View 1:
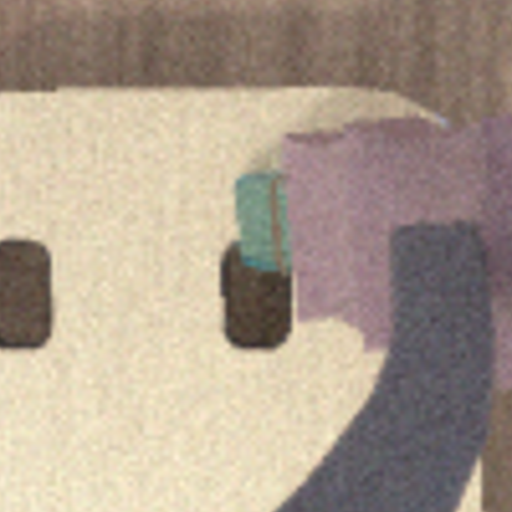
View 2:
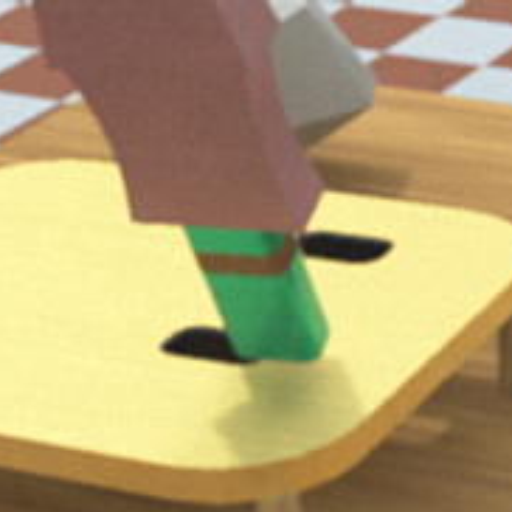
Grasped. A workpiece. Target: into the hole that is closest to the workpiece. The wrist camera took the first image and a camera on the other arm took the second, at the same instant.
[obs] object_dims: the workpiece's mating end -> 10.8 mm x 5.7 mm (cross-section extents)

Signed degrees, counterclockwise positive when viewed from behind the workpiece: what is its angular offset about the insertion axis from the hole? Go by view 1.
+5.0
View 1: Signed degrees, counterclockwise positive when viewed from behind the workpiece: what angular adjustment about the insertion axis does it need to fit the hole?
-5.0
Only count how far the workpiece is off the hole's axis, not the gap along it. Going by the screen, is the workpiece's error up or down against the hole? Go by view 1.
The error is up on the screen.
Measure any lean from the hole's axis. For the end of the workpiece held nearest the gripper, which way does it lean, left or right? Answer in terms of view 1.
right
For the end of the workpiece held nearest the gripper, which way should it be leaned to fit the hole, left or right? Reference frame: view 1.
left
